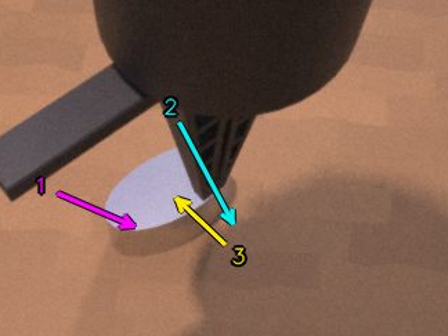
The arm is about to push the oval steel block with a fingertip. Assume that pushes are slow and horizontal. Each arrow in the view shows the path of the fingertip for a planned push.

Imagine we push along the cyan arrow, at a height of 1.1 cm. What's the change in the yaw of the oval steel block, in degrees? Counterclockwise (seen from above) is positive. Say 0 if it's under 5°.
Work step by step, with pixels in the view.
The push goes from (179, 123) to (232, 222).
In the view, it goes mostly down.
The center of mass is at (169, 201). Projected to the push's height, it's at (169, 207).
The push's line passes right of the center of mass.
Pushing down, right of the center of mass, turns it clockwise.
Answer: -52
